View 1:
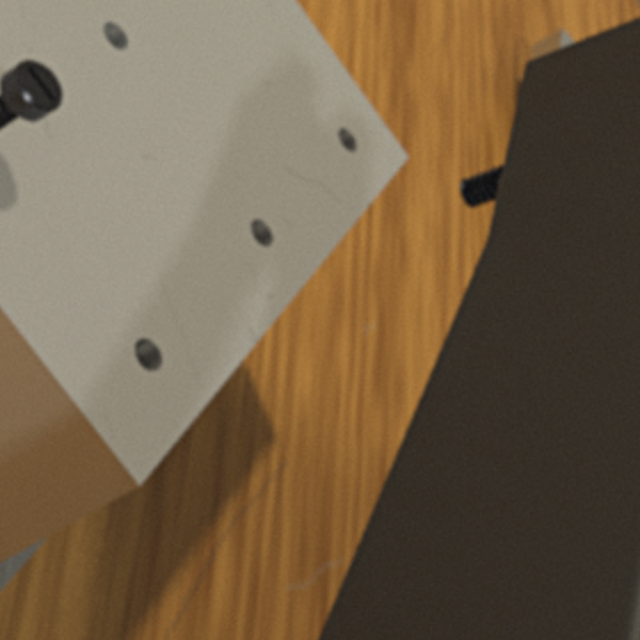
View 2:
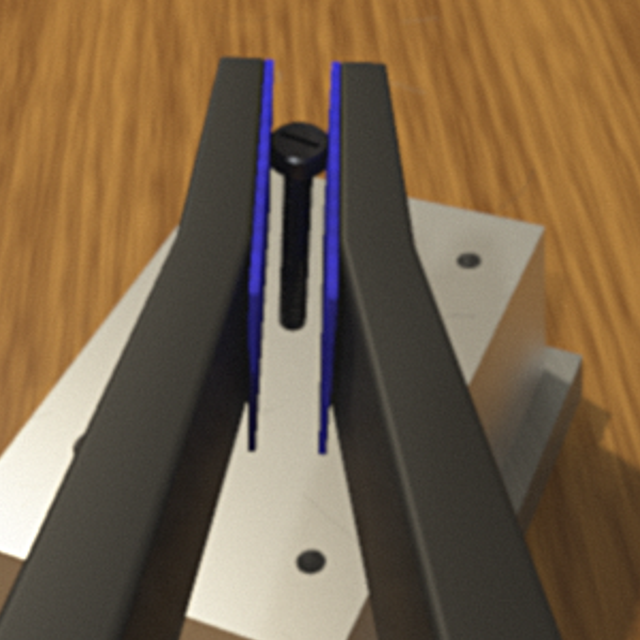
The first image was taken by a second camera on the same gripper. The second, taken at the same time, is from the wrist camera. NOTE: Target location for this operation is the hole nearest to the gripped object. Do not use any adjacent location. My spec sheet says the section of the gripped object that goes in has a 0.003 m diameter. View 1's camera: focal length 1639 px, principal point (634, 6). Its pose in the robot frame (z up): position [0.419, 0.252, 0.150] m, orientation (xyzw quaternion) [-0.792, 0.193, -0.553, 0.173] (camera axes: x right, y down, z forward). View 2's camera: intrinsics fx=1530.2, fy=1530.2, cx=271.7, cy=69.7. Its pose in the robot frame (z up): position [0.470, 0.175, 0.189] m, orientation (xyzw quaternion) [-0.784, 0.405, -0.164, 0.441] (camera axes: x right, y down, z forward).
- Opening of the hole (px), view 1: (148, 354)
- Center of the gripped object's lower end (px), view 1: (467, 193)
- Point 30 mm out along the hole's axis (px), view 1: (373, 222)
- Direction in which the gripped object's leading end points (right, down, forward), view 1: [-0.87, 0.35, 0.34]
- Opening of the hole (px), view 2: (311, 561)
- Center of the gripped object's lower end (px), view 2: (292, 321)
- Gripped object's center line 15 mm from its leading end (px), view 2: (296, 218)
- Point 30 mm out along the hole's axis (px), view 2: (287, 382)
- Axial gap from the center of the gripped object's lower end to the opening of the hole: 40.2 mm
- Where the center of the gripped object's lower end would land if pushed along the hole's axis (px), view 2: (323, 571)
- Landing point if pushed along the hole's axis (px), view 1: (156, 374)
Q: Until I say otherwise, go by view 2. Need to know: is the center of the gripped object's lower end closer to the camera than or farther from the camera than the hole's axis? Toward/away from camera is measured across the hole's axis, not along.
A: Closer
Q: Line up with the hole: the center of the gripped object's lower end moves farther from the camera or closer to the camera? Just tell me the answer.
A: Farther
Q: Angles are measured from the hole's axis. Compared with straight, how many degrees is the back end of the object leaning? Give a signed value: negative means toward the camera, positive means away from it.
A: -6°
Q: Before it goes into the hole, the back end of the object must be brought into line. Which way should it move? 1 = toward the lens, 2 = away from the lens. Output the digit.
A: 2
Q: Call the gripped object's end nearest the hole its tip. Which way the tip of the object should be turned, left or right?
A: It should be turned to the right.
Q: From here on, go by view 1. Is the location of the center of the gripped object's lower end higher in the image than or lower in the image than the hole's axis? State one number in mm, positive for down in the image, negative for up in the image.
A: +2.1
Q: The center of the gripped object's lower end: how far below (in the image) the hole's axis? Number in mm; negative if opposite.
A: +2.1
